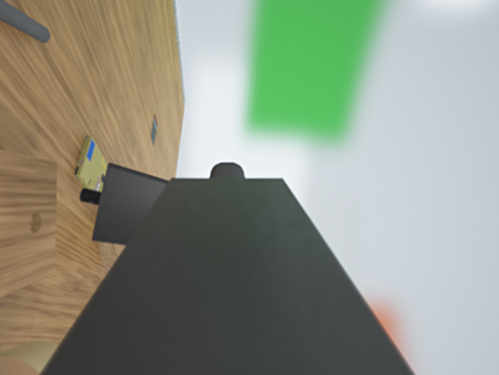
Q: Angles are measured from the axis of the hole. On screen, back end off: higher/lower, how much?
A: Lower, 9°
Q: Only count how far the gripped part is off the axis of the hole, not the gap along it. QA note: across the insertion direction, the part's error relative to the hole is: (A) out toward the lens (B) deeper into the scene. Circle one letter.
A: B
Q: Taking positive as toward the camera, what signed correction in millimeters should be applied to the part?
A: +11 mm
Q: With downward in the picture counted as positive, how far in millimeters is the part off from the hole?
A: -12 mm
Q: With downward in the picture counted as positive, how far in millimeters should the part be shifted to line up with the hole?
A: +12 mm
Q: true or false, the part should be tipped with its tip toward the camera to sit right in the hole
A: false
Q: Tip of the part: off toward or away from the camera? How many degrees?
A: Toward, 6°
